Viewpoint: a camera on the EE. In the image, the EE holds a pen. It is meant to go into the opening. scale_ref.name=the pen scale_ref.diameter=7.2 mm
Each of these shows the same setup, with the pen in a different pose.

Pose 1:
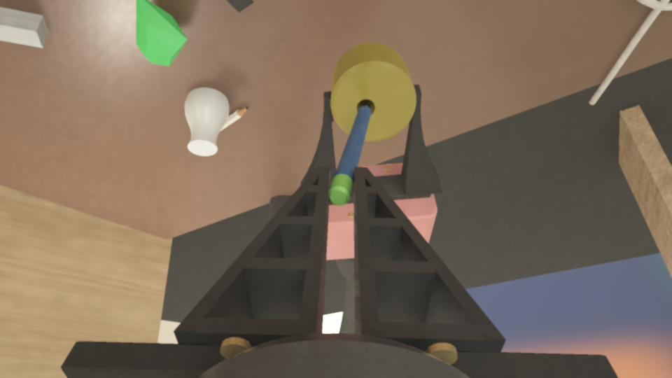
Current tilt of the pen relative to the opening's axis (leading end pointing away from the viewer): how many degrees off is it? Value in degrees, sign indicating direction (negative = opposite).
9

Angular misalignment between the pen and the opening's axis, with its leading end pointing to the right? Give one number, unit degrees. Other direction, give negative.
6

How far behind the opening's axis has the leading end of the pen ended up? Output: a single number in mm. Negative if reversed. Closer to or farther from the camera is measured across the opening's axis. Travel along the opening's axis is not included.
-3
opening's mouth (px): (365, 108)
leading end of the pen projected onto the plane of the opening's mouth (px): (366, 103)

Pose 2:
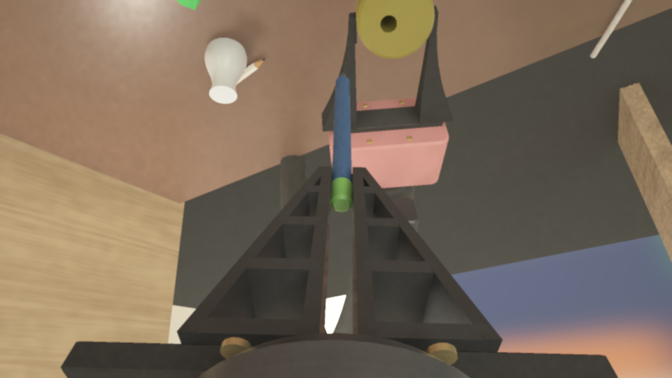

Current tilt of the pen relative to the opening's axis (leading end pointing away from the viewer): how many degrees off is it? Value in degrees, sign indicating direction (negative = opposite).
-1

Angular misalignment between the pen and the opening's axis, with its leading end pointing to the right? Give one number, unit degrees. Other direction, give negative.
0

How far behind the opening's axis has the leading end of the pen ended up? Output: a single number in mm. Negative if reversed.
6
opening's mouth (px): (388, 24)
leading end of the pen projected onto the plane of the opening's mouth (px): (343, 41)

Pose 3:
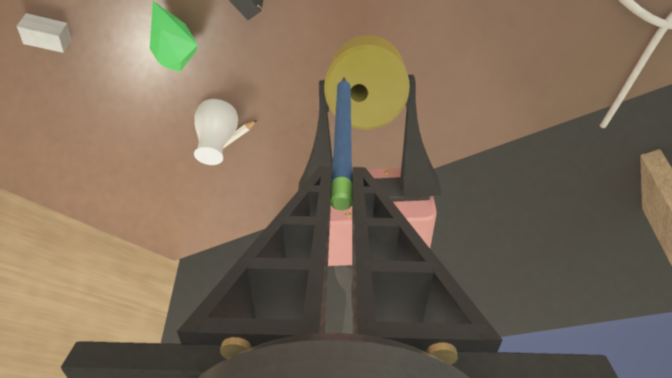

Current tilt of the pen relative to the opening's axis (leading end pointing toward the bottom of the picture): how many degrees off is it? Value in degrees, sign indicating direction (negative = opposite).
-7

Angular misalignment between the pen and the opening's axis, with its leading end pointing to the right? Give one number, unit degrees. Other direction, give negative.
-3

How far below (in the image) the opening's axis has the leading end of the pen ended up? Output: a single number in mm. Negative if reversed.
-11
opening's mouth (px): (358, 93)
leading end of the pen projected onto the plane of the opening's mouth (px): (345, 73)

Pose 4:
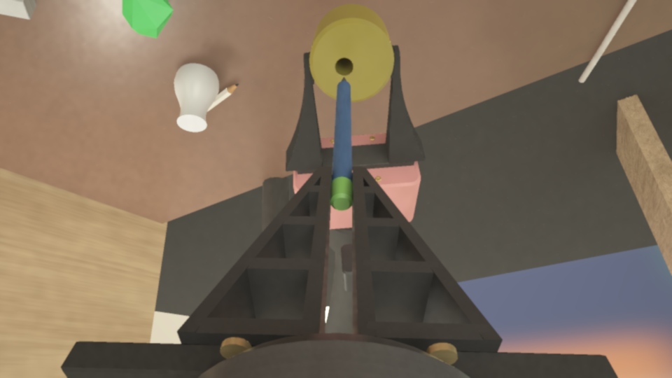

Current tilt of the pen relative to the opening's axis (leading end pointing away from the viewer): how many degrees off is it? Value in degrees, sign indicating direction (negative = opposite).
0

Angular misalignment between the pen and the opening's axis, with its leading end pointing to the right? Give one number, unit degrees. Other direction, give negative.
0

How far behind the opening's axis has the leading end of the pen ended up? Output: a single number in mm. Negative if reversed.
0
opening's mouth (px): (344, 67)
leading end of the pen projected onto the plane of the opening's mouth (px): (344, 67)

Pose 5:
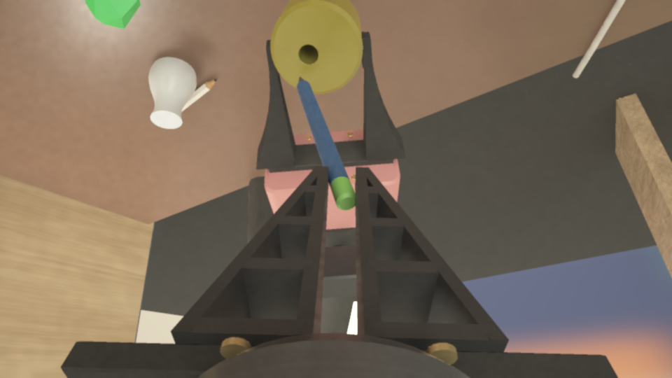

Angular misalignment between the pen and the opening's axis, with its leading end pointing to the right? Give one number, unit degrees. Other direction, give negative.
-13

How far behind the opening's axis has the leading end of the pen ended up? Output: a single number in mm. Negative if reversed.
12
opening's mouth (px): (308, 54)
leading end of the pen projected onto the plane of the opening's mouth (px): (300, 75)

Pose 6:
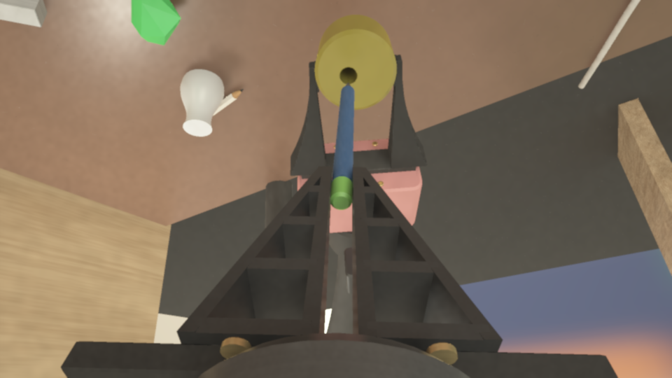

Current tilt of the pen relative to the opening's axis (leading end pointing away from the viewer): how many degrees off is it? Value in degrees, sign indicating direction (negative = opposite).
1

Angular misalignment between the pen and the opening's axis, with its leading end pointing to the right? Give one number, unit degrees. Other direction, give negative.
1

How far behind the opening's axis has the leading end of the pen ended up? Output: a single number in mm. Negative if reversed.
-4
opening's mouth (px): (348, 76)
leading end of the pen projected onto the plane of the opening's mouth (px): (348, 69)

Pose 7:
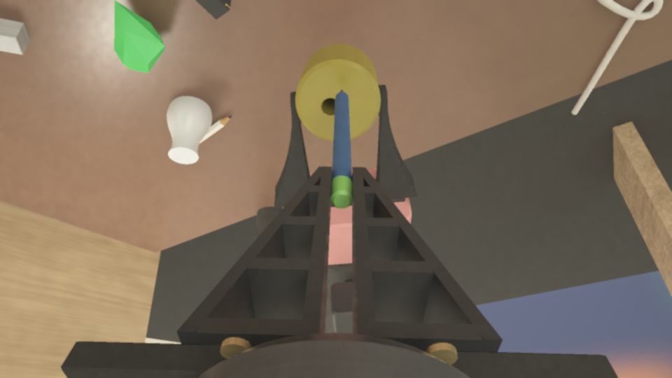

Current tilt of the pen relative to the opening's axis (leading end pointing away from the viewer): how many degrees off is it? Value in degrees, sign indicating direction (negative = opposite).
1

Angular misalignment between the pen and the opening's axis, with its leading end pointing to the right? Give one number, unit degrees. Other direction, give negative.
-1

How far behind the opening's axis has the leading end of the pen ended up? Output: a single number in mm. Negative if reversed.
-11
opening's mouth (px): (330, 107)
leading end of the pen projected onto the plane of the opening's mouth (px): (342, 88)

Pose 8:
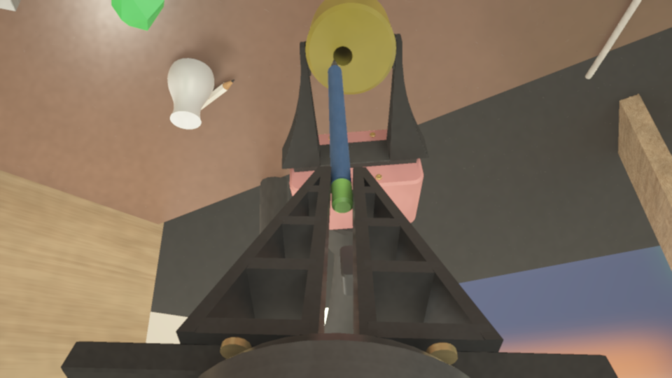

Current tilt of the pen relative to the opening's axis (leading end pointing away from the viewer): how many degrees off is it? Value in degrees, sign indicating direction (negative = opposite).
-6

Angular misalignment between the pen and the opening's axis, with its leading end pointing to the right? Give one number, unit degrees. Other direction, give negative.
-3

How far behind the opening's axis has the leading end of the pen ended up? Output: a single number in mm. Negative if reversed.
0
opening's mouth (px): (342, 56)
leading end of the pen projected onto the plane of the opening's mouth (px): (334, 56)
